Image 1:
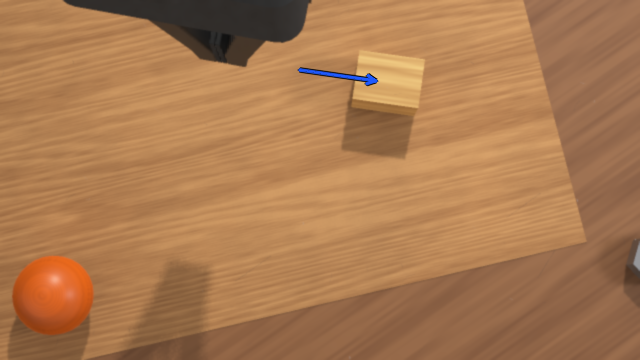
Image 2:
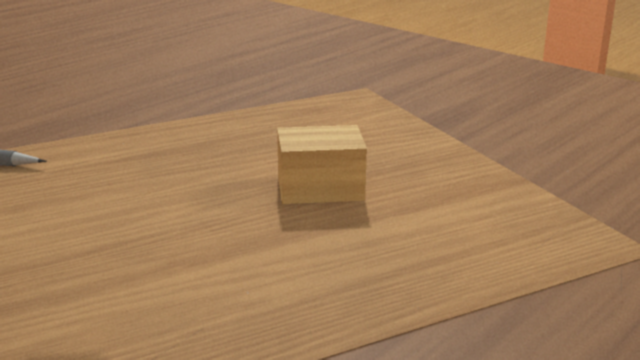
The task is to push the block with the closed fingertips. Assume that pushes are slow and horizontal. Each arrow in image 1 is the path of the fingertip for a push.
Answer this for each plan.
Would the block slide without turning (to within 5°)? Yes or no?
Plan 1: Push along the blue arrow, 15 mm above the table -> Yes
